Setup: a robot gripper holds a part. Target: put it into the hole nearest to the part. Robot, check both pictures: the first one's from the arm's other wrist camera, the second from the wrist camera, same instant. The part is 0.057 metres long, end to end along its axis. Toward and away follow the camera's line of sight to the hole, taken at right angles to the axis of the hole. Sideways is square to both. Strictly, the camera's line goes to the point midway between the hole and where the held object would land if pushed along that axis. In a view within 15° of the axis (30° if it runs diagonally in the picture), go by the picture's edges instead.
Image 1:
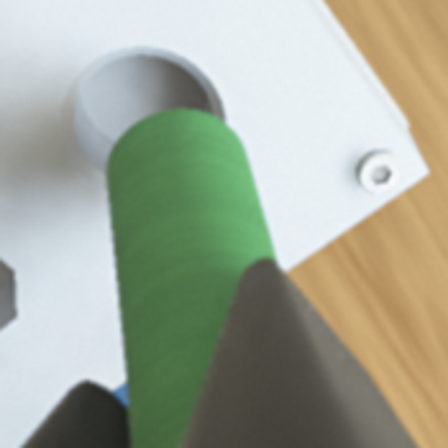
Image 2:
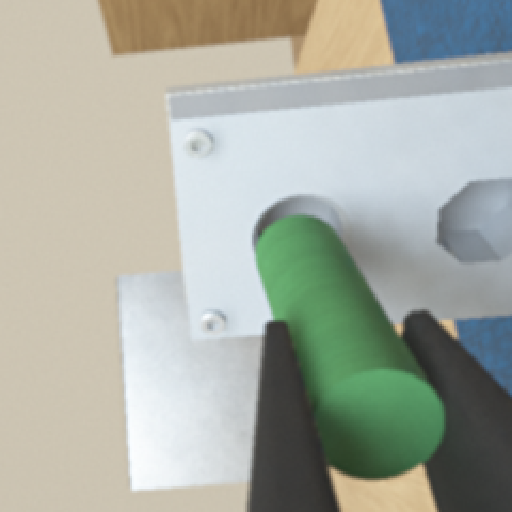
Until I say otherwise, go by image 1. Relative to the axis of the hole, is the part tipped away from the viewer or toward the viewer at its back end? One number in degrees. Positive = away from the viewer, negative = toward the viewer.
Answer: 6

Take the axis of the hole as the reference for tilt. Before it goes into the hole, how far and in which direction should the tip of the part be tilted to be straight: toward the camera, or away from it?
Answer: 6° away from the camera

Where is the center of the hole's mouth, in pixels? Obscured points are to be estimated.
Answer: x=144, y=128

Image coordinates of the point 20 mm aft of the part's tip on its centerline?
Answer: x=197, y=273

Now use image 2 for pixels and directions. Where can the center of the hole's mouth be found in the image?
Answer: x=301, y=237

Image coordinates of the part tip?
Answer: x=298, y=255

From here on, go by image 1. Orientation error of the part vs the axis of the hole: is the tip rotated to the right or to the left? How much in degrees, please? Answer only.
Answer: 4° left

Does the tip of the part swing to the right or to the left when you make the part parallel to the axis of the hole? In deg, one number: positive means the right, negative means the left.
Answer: 4

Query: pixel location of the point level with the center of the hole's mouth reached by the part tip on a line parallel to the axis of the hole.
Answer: x=175, y=133

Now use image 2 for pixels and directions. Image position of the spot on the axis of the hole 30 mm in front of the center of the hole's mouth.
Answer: x=331, y=318

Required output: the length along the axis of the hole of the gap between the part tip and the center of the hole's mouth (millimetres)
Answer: 12.0

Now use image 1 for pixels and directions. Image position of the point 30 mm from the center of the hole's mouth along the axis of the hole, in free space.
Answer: x=146, y=244

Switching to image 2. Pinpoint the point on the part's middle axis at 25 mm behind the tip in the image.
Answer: x=325, y=313

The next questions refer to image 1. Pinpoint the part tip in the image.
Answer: x=178, y=174

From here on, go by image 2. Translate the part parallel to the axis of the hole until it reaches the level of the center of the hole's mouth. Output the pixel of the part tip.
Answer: x=289, y=226

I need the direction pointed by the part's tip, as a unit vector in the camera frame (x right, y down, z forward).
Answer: [0.03, -0.30, 0.95]

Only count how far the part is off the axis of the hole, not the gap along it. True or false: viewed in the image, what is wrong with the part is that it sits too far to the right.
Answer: False

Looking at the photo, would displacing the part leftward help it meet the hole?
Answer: No
